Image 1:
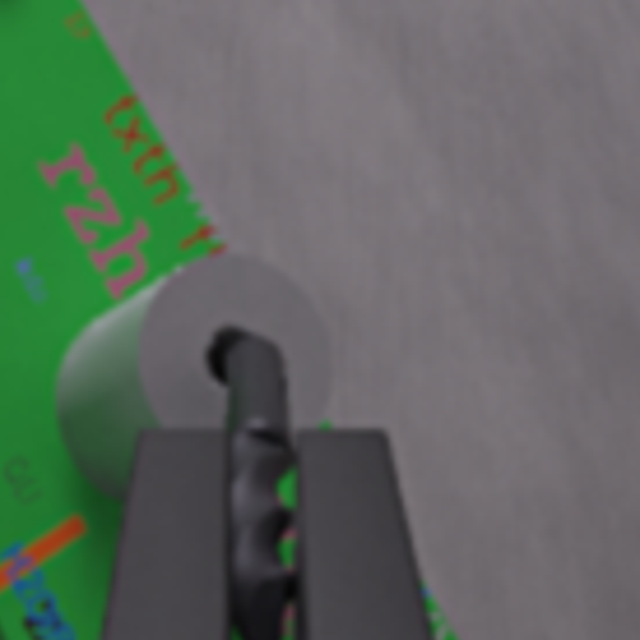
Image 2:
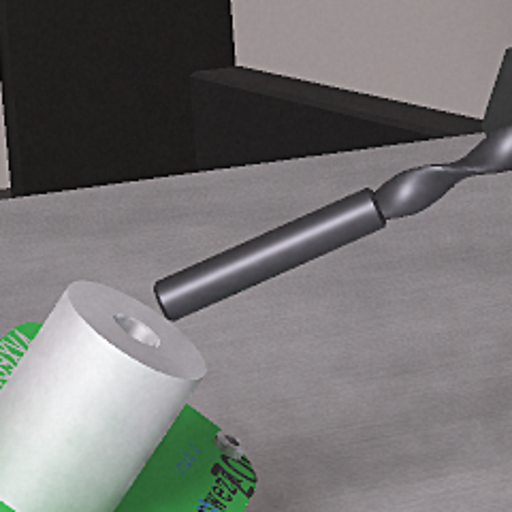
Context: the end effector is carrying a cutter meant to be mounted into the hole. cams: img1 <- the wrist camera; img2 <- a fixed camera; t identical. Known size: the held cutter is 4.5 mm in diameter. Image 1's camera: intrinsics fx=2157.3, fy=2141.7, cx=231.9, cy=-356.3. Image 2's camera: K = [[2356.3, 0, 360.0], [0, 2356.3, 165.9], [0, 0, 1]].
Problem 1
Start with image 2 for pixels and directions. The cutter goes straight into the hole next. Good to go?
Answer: No. Tilt the cutter's back end 32° left and 9° closer to the camera, pivoting on its leading end. Shift the cutter 0.5 mm left and 0.9 mm closer to the camera. Then guide it straight in.
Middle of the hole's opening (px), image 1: (237, 359)
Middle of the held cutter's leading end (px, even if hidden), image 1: (255, 364)
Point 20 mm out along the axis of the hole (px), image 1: (345, 303)
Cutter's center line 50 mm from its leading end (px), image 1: (265, 593)
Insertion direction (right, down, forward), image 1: [-0.38, 0.46, 0.80]
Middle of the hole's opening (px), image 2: (137, 329)
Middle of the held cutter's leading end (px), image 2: (160, 303)
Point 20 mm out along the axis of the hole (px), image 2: (242, 170)
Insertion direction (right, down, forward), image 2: [-0.55, 0.81, 0.21]
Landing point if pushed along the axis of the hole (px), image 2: (143, 330)
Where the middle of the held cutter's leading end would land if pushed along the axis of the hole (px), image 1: (238, 372)
